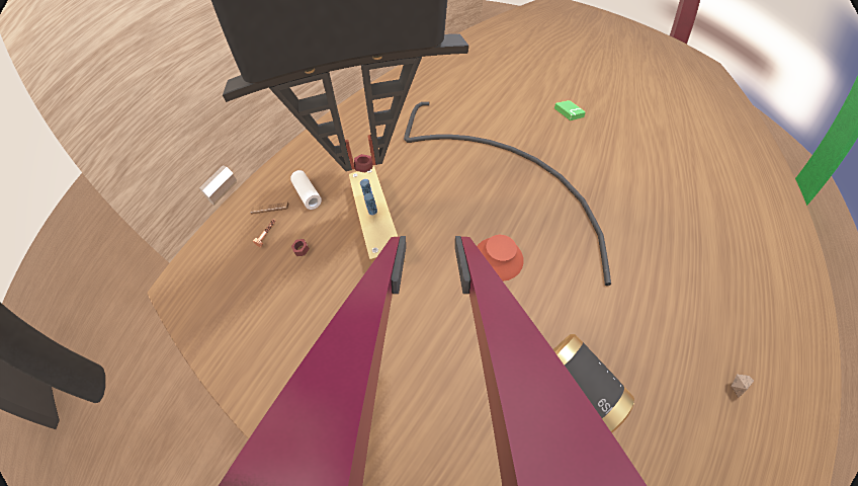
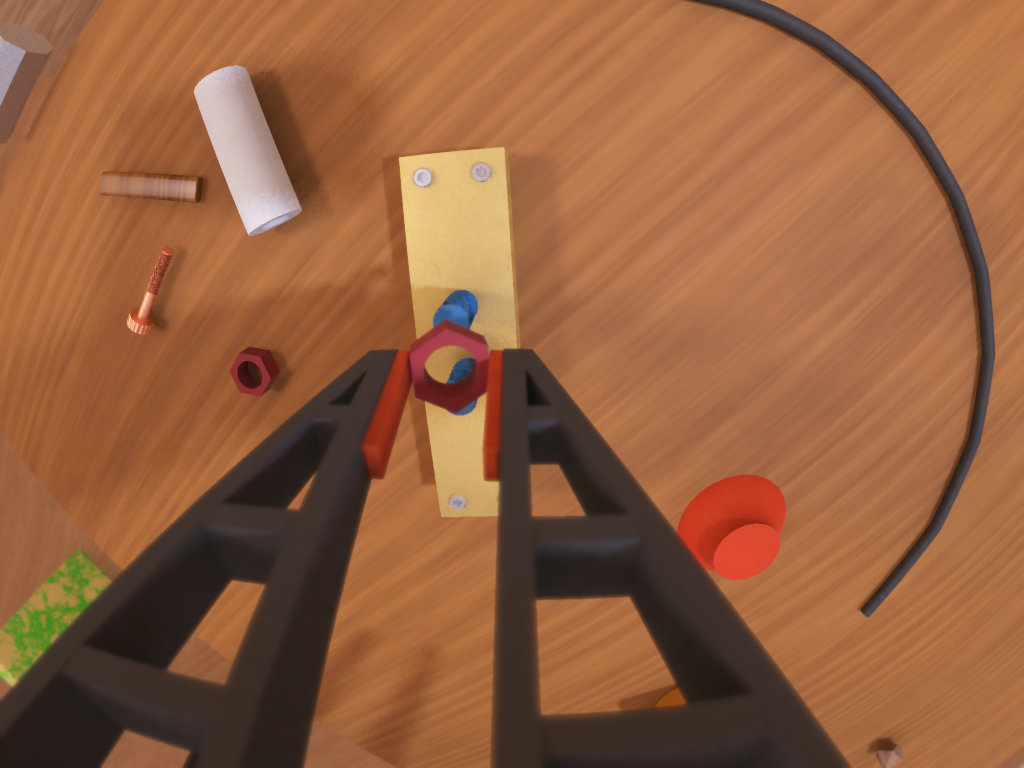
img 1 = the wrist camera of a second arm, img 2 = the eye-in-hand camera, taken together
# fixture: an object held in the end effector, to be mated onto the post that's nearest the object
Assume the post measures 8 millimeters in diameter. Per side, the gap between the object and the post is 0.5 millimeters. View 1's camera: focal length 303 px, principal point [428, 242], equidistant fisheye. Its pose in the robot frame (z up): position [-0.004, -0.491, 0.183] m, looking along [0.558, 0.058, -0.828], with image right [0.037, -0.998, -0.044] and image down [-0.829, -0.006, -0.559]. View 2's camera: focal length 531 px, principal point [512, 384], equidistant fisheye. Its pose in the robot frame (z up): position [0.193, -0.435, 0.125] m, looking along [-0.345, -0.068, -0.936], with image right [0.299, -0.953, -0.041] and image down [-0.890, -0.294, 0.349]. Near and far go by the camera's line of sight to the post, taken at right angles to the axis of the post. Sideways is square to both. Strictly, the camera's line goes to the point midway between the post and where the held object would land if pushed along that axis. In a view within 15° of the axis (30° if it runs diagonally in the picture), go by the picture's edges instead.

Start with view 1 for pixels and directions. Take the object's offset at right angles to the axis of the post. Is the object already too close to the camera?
Yes

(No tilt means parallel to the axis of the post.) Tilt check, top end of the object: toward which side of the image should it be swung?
Left

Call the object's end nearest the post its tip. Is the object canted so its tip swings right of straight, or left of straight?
Left
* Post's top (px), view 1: [364, 181]
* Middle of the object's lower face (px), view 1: [363, 167]
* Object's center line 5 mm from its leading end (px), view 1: [363, 161]
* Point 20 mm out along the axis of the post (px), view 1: [359, 163]
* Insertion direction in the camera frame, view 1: [0.04, 0.56, 0.83]
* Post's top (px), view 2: [450, 323]
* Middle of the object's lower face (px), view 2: [449, 359]
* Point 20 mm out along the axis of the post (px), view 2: [433, 351]
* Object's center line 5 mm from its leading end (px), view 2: [450, 368]
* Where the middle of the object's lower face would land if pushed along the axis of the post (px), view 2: [462, 334]
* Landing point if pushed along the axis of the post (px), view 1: [367, 183]

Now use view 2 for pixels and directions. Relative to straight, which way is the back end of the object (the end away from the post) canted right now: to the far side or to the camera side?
Camera side

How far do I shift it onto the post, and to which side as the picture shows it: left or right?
3 mm to the left

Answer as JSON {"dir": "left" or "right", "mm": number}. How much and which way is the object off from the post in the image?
{"dir": "right", "mm": 3}
